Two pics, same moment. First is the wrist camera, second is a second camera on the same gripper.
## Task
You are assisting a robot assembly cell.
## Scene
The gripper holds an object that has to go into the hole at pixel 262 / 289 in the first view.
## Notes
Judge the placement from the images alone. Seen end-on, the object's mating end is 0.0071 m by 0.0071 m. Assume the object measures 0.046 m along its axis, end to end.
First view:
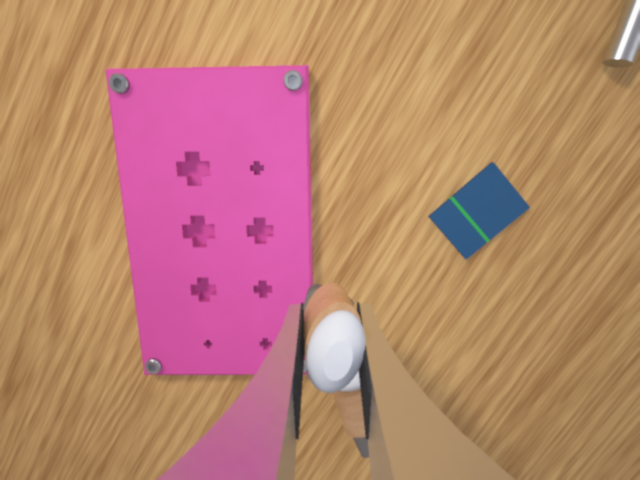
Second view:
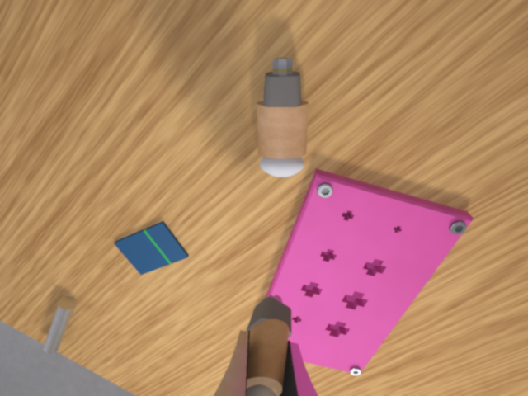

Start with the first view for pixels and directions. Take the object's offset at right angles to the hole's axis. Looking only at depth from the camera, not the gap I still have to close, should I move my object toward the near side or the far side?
Toward the far side.

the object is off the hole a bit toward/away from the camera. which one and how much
toward, 12.8 mm

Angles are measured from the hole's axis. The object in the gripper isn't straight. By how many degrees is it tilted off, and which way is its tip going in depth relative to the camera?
7°, tip away from the camera

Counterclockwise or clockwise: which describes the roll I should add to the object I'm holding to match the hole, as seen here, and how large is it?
Counterclockwise, 17°.

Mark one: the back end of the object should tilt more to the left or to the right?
left

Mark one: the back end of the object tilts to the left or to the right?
right

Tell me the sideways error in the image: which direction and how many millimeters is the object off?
Right, 21.9 mm

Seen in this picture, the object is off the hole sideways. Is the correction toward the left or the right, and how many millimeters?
Toward the left, 21.9 mm

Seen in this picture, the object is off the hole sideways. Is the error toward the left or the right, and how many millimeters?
Toward the right, 21.9 mm

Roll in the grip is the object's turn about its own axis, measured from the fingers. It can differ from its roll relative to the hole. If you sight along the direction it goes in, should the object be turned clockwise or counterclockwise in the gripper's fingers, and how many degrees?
Counterclockwise, 17 degrees

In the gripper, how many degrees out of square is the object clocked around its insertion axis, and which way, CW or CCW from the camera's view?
17° CW
